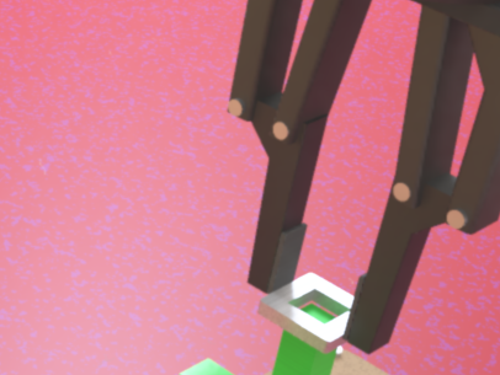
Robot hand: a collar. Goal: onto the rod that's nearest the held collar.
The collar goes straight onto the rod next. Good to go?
Yes. It's lined up and straight, so guide it straight on.
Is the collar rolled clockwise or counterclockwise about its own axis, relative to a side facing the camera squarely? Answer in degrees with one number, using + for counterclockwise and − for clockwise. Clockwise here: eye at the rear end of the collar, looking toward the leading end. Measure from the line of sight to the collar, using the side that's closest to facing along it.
-29
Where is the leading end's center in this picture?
[316, 319]
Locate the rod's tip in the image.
[315, 319]
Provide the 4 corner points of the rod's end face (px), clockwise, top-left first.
[286, 316], [311, 302], [345, 322], [320, 336]
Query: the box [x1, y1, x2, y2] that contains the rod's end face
[286, 302, 345, 336]
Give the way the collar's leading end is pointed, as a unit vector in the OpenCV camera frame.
[-0.10, 0.83, 0.54]
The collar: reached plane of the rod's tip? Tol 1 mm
yes
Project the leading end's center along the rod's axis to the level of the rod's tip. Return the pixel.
[316, 319]
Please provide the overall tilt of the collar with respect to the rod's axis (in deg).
0°
